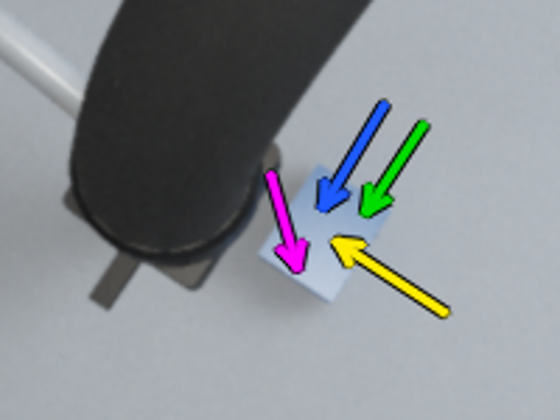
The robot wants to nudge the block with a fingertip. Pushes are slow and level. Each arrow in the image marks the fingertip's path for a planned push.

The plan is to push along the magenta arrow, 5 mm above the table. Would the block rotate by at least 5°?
Yes.
